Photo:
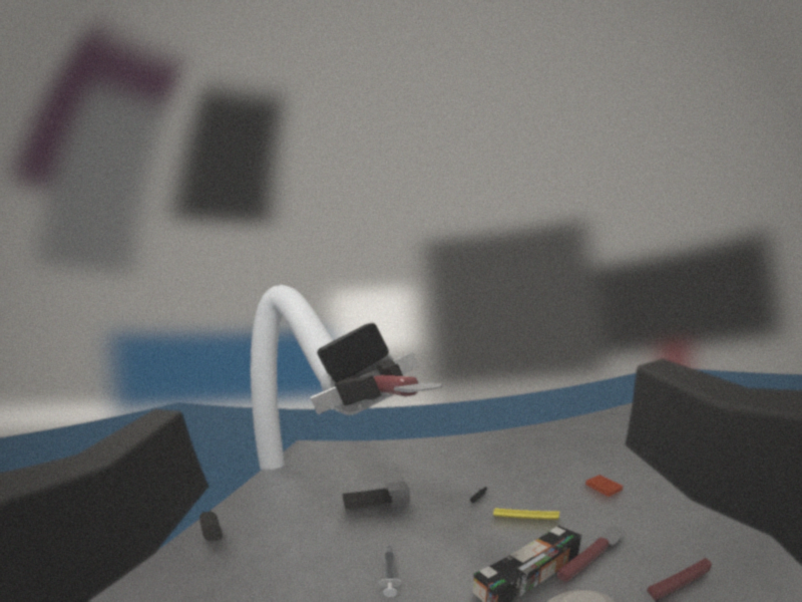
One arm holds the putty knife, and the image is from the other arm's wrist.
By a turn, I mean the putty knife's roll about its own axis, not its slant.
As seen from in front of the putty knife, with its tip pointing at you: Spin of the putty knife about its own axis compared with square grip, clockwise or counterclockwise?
clockwise

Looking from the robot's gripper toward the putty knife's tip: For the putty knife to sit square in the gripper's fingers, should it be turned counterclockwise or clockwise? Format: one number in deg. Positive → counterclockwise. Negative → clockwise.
-18

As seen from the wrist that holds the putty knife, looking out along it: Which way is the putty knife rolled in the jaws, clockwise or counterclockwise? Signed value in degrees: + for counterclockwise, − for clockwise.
18
